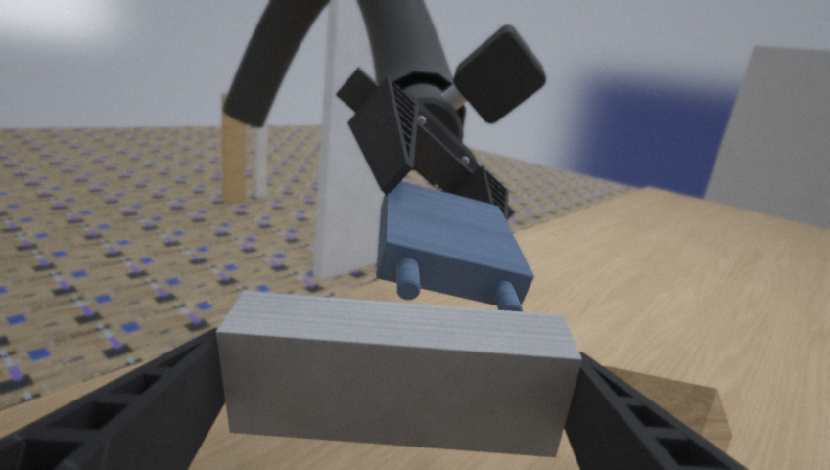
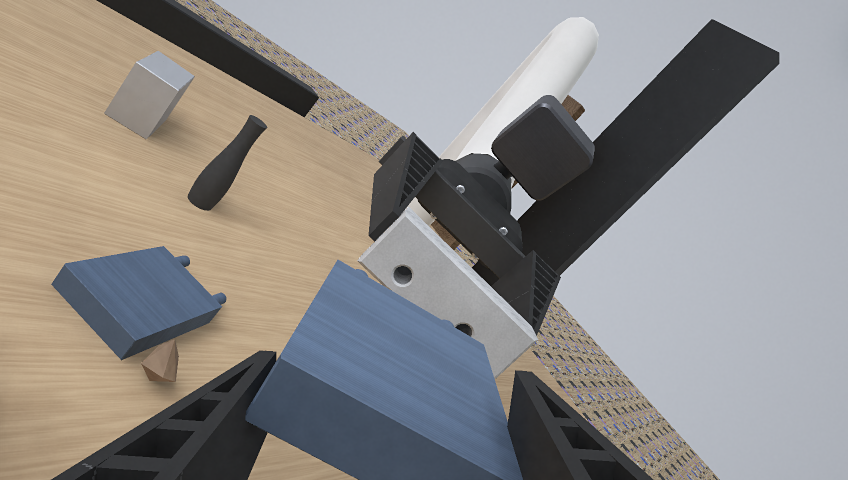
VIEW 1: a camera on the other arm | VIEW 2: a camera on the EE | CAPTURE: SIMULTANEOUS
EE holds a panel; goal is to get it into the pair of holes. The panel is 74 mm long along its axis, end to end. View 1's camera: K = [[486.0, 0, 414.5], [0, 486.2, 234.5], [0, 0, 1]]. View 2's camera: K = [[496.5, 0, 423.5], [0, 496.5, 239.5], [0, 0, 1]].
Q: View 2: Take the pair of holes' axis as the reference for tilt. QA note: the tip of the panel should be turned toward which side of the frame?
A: Right

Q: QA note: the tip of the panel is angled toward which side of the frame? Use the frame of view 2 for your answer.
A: Left

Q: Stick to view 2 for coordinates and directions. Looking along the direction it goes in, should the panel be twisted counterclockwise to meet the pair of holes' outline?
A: No.

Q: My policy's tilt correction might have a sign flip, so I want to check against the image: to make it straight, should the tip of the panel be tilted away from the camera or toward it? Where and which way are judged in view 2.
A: The tip should be tilted away from the camera.

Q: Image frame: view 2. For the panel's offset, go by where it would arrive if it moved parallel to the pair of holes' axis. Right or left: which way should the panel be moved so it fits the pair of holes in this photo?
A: right

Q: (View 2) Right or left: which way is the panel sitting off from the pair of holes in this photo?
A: left

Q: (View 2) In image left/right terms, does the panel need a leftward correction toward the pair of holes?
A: No

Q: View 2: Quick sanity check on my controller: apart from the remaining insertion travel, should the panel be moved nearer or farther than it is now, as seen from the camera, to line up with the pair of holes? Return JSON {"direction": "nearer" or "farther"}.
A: {"direction": "farther"}

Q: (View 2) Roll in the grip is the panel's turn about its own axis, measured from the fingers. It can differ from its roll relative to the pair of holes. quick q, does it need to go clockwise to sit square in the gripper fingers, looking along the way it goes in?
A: no
